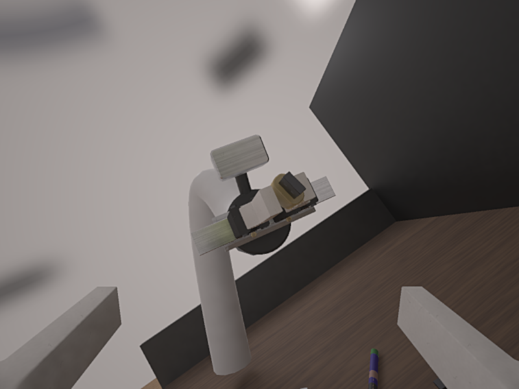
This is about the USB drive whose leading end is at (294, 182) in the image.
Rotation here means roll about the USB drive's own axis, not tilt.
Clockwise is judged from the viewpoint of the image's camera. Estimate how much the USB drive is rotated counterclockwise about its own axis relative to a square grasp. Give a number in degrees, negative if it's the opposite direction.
20
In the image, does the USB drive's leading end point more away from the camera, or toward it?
Toward
